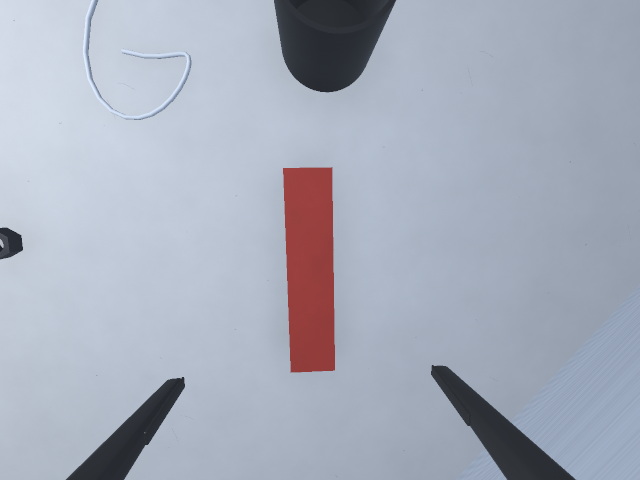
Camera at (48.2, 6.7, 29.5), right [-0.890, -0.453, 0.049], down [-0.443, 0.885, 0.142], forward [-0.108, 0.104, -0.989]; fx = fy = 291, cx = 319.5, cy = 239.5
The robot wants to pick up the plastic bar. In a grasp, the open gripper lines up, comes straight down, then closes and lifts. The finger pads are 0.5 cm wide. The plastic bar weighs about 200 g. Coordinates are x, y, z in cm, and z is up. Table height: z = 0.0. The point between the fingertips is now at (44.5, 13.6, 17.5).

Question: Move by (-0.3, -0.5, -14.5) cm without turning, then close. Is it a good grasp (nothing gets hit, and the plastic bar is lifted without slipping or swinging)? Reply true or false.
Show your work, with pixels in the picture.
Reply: Open fingertips: (254, 280) and (370, 276)
Their height above the table: 3.0 cm
Way in: clear.
Between the pads: nothing. They close 0.5 cm short of it.
Answer: false

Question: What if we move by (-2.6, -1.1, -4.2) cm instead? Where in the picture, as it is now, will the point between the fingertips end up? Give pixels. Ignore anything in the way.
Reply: (356, 335)

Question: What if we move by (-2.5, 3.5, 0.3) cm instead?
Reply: (323, 466)

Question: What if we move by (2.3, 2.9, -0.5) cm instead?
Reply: (236, 401)

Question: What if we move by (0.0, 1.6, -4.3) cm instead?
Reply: (296, 355)
